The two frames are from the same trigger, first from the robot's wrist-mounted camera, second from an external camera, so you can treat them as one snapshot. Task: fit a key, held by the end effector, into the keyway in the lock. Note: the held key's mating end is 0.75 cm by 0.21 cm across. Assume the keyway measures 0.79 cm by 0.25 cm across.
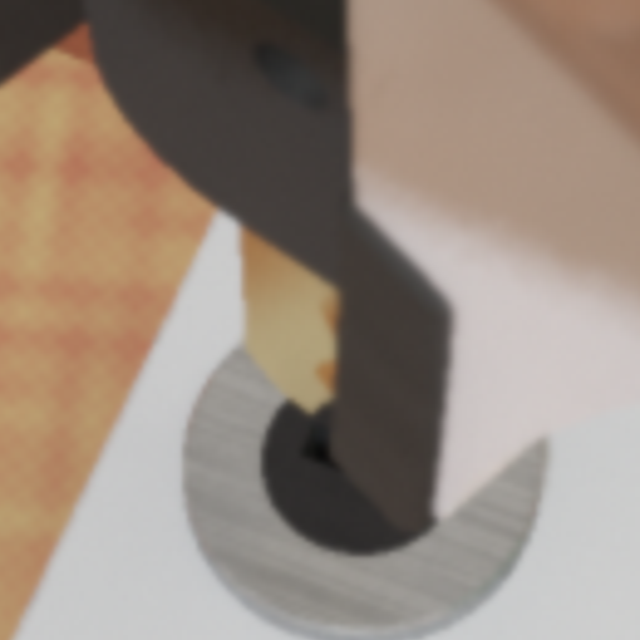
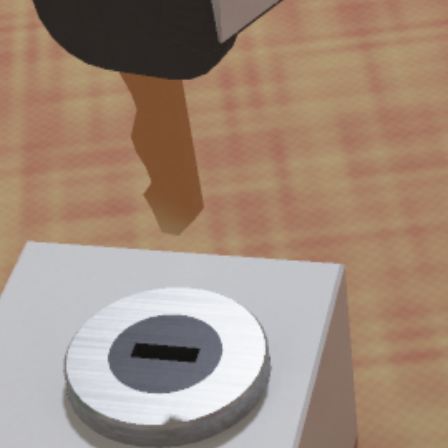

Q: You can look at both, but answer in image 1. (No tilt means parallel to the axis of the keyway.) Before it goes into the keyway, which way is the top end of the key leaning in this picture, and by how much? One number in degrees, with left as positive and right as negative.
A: -2°

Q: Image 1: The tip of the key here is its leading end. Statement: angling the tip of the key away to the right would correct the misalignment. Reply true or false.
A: true

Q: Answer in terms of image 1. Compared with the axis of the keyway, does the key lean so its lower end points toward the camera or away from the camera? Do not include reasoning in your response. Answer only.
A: away

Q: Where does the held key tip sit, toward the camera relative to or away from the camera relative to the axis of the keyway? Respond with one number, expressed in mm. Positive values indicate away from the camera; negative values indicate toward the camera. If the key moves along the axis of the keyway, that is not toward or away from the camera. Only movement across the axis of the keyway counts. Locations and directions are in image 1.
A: -1.8

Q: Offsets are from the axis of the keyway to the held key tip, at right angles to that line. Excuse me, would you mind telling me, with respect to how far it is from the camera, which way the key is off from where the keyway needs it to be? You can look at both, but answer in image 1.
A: Too near the camera

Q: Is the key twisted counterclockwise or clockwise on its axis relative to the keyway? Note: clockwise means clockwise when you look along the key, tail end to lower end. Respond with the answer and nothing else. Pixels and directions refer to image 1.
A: clockwise

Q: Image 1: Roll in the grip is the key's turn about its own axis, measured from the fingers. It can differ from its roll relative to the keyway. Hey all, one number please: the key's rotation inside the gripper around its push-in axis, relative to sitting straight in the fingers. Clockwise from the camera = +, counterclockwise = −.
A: -12°

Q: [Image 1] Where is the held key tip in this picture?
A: x=307, y=390

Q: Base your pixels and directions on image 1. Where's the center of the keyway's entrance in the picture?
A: x=361, y=460

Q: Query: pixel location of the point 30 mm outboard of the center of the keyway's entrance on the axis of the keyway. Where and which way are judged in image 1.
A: x=359, y=255

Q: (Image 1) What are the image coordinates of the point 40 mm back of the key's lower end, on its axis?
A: x=311, y=55

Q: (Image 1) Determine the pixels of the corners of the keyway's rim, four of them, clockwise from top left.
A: x=313, y=423, x=424, y=464, x=410, y=497, x=299, y=455

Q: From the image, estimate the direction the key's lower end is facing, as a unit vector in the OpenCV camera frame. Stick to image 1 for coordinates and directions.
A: [0.00, 0.32, 0.95]

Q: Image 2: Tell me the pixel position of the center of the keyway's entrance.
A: x=165, y=353

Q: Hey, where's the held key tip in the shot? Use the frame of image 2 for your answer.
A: x=174, y=228

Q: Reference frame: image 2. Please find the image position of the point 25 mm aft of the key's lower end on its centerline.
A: x=139, y=39

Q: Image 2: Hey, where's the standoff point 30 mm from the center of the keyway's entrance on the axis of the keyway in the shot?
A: x=134, y=144

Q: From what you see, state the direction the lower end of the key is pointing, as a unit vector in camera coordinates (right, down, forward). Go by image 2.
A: [0.15, 0.85, 0.50]

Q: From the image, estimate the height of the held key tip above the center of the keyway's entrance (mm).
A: 16.2 mm

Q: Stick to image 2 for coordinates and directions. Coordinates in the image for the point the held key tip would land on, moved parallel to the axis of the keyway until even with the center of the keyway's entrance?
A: x=189, y=337

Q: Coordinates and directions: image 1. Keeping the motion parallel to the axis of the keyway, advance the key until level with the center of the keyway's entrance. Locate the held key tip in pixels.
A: x=313, y=487
